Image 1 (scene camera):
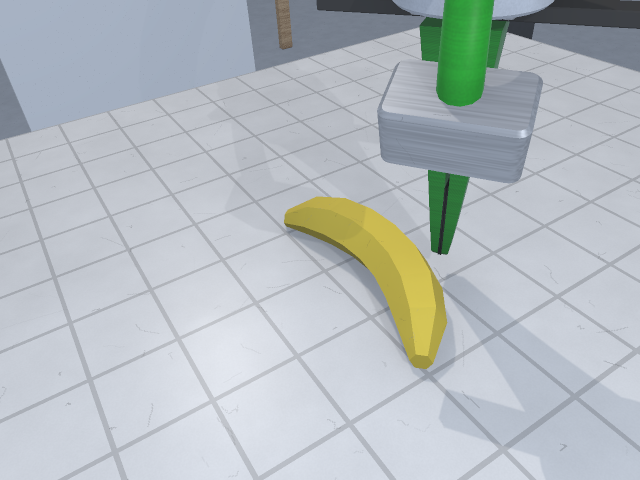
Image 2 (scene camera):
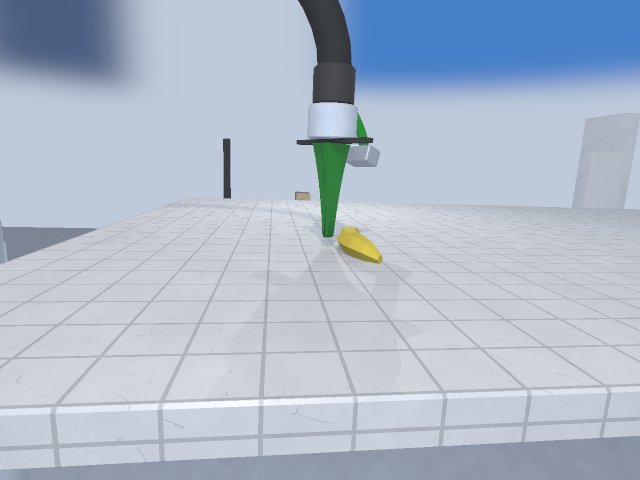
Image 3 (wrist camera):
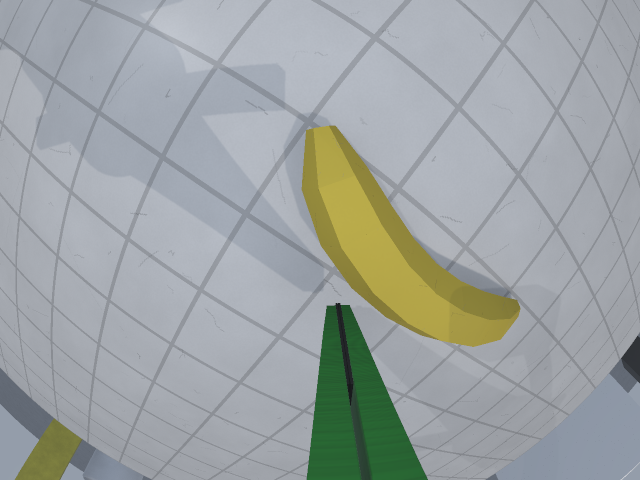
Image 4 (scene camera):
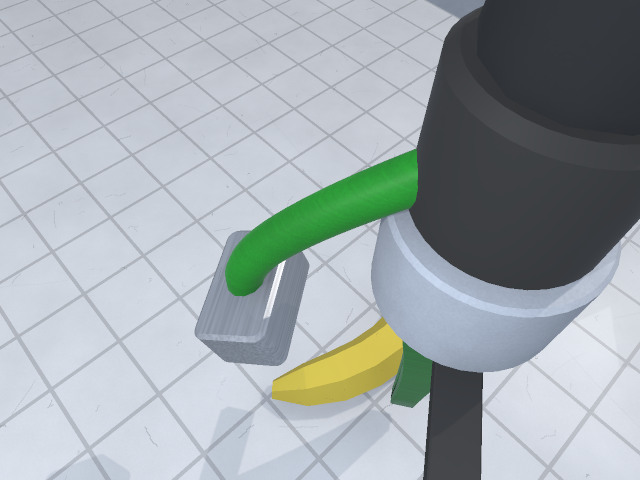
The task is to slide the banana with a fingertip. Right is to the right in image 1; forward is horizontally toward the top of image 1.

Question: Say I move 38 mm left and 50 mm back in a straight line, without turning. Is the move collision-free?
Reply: No
